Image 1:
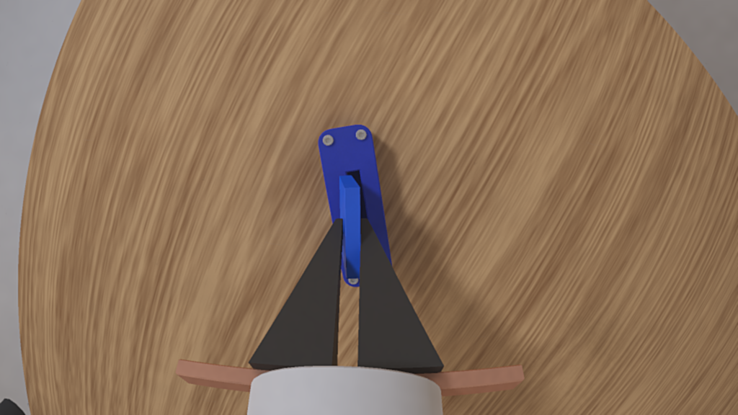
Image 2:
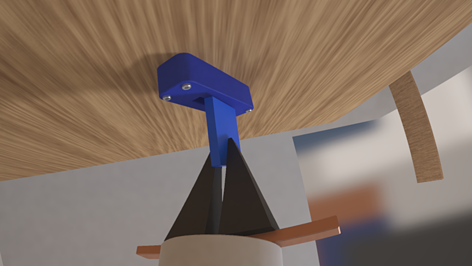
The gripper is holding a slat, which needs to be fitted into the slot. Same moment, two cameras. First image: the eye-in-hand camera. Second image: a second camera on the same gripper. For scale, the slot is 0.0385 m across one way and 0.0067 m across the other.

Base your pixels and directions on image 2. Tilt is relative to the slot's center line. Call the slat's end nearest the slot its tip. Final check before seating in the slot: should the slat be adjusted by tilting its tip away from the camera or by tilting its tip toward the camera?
It should be adjusted by tilting its tip 3° away from the camera.
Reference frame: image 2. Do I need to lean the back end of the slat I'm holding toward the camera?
Yes.
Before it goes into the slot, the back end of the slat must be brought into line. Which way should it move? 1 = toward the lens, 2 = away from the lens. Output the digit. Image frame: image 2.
1
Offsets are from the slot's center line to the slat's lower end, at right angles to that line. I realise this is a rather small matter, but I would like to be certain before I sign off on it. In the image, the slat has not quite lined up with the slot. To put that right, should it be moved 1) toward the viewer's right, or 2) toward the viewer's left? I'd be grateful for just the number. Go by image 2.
2
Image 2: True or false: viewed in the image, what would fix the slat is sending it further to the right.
False
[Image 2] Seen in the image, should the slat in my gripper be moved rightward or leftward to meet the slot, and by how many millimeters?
Leftward, 6 mm
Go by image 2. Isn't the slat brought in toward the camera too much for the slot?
Yes
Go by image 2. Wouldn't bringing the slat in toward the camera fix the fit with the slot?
No
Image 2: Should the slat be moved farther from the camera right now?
Yes
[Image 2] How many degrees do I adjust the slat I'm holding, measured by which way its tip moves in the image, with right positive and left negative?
-4°
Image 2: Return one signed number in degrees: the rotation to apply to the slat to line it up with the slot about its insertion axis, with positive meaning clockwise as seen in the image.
-9
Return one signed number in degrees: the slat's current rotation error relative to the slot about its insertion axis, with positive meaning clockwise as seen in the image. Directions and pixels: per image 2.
9
